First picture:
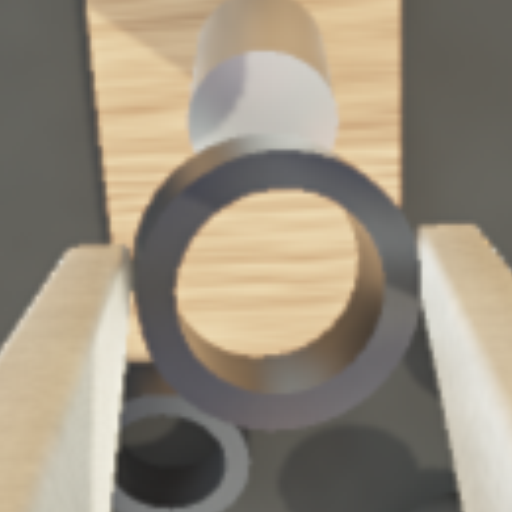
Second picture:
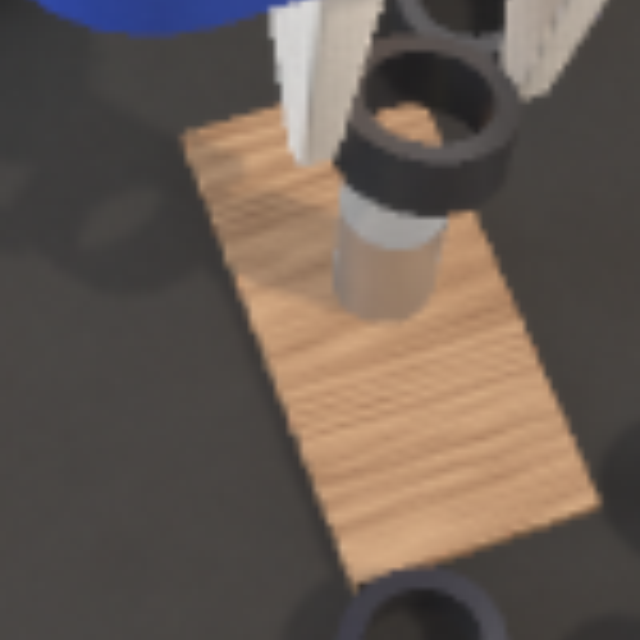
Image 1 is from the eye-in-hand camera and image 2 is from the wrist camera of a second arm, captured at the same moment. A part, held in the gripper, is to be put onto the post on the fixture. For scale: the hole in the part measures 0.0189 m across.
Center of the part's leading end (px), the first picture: (263,264)
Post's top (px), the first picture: (262,122)
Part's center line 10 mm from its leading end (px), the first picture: (279,291)
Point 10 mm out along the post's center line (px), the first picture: (263,156)
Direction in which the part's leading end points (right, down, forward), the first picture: [-0.15, -0.25, 0.96]
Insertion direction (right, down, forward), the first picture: [-0.02, -0.48, 0.88]
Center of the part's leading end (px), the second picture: (419,152)
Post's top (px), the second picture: (395,199)
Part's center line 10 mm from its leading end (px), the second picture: (428,101)
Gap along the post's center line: 24.4 mm
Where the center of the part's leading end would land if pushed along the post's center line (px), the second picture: (405,230)
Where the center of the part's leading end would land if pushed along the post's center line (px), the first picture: (261,167)

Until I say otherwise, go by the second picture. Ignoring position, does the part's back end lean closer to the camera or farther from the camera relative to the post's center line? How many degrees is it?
16 deg farther

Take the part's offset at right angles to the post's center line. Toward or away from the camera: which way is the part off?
Toward the camera

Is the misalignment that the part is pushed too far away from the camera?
No

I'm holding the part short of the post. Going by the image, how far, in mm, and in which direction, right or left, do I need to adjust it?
2.3 mm, left

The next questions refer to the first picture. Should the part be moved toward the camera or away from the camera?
toward the camera
